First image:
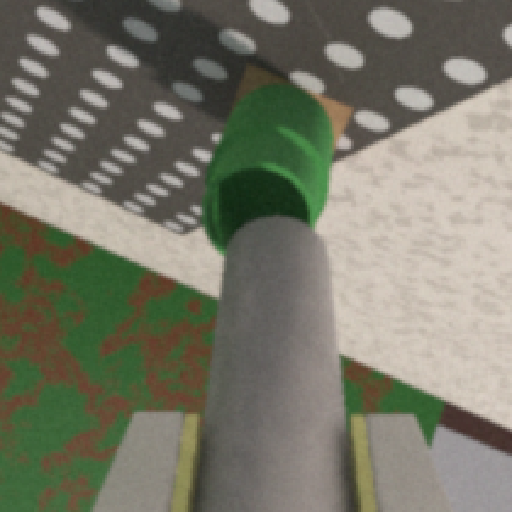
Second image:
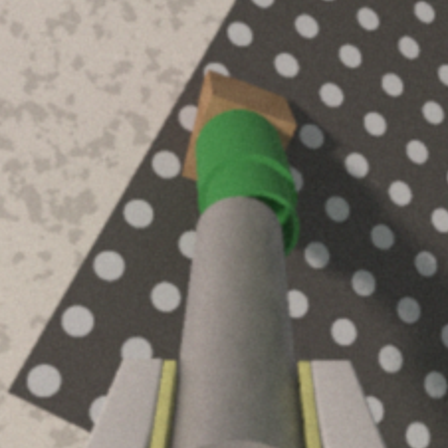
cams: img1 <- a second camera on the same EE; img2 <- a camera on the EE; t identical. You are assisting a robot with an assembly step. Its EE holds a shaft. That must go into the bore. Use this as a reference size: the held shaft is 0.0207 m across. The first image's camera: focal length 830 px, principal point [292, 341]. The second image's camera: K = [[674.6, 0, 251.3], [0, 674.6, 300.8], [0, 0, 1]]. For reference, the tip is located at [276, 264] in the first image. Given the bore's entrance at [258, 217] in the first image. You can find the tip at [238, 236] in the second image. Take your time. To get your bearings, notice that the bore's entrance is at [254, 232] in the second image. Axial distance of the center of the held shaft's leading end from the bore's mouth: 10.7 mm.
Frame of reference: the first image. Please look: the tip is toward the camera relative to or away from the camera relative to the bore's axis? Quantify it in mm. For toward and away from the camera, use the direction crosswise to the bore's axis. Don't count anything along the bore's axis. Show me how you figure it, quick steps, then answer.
The first image: tip at [276, 264], bore at [258, 217]
The second image: tip at [238, 236], bore at [254, 232]
Let g be the gap along the axis, d the offset away from the first image's camera, and s the offset to the right in the first image
s ≈ 5.7 mm
In the first image it looks 7.8 mm out along the axis: 0.4 g + 0.91 d - 0.04 s = 7.8
In the second image it looks 0.2 mm out along the axis: 0.5 g - 0.8 d - 0.33 s = 0.2
Solving: g = 10.7 mm, d = 4.1 mm
Answer: away, 4.1 mm
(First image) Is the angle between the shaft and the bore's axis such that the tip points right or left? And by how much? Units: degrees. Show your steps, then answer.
Tip at [276, 264]
50 mm back along its center line: [274, 427]
If it were straight, that would be at [246, 416]
The difference has a component of 30.4 px right
At about 6.87 px/mm, that's 30.4 / 6.87 = 4.4 mm
Its back end leans asin(4.4 / 50) = 5° that way, so its tip points left
Answer: left, 5 degrees
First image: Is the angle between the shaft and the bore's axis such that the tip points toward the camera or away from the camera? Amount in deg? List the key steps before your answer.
Tip at [276, 264]
50 mm back along its center line: [274, 427]
If it were straight, that would be at [246, 416]
The difference has a component of 4.9 px away from the camera
At about 5.5 px/mm, that's 4.9 / 5.5 = 0.9 mm
Its back end leans asin(0.9 / 50) = 1° that way, so its tip points toward the camera
Answer: toward, 1 degree
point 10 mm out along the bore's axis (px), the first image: [252, 237]
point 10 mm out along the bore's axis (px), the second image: [257, 252]
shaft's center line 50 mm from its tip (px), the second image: [237, 367]
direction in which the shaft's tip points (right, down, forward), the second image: [-0.01, -0.55, 0.83]
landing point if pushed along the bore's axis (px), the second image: [235, 215]
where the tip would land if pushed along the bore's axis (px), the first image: [281, 241]
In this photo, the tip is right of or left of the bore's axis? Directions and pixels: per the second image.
left
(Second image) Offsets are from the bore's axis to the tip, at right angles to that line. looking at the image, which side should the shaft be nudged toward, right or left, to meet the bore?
right
